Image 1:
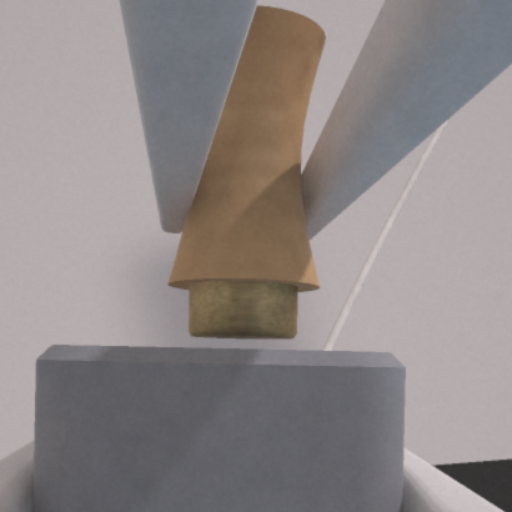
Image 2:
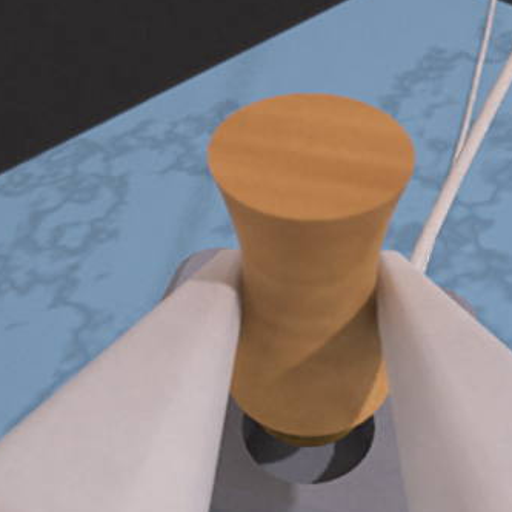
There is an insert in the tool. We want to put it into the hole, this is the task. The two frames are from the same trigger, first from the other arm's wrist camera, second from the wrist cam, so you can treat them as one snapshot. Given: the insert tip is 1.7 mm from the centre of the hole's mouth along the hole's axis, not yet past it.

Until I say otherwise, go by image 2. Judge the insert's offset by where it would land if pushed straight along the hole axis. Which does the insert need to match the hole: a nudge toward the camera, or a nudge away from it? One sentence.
It needs a nudge toward the camera.
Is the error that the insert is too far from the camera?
Yes
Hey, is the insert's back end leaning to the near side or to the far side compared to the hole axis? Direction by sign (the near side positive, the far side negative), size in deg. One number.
0
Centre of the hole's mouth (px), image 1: (247, 350)
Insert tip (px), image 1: (242, 337)
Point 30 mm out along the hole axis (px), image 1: (252, 110)
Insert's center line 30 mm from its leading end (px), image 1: (247, 103)
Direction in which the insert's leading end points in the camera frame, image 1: [-0.02, 1.00, 0.00]
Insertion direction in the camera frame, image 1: [-0.02, 1.00, 0.00]
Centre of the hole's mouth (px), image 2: (308, 423)
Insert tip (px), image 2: (308, 399)
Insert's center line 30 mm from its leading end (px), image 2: (310, 214)
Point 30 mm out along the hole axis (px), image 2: (310, 242)
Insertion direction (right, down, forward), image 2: [-0.01, 0.78, 0.63]
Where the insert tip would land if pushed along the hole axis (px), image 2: (308, 407)
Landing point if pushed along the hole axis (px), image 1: (242, 350)
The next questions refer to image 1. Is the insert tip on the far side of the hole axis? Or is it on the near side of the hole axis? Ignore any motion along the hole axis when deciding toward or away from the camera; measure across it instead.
Far side
